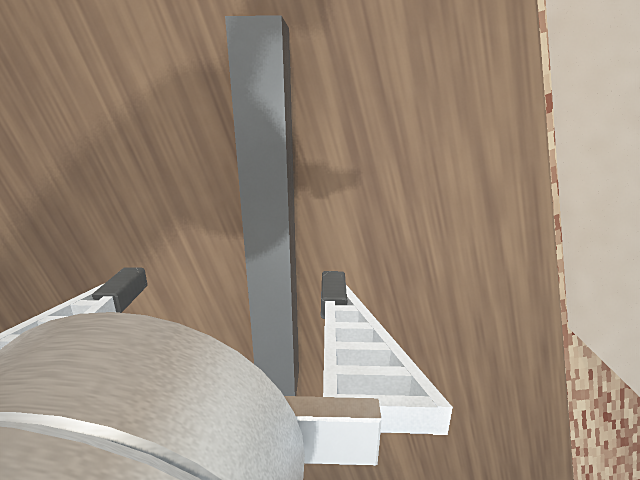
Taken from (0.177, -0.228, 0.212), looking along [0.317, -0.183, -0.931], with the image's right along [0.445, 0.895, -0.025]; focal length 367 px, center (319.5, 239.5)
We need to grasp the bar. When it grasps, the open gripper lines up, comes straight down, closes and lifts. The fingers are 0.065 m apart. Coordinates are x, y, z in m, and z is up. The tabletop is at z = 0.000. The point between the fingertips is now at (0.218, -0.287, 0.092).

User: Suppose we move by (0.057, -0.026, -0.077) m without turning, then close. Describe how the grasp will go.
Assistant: It's held firmly, and lifts cleanly.

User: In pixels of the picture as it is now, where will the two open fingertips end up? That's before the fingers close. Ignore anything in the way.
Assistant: (224, 309) and (328, 311)
